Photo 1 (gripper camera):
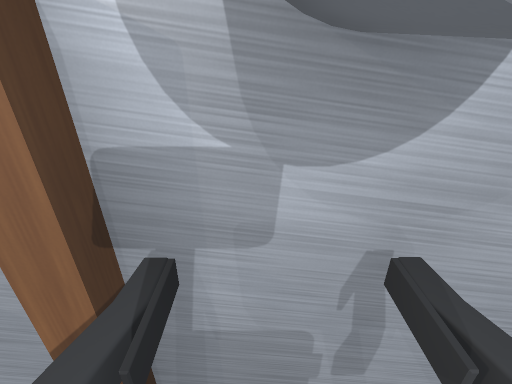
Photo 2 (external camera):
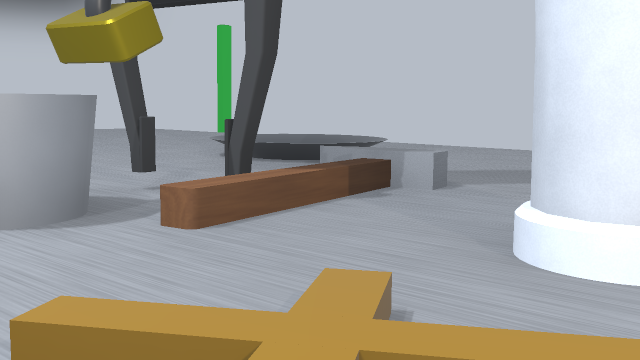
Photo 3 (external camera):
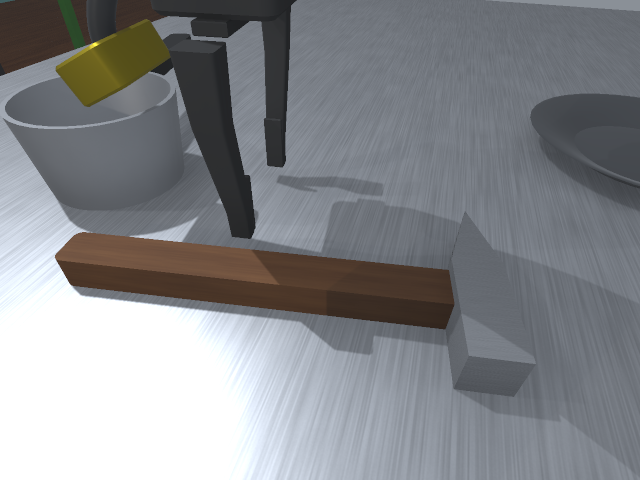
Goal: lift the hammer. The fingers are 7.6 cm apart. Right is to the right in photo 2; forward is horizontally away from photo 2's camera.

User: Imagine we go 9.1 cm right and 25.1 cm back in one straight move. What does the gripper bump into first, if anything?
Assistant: The hammer
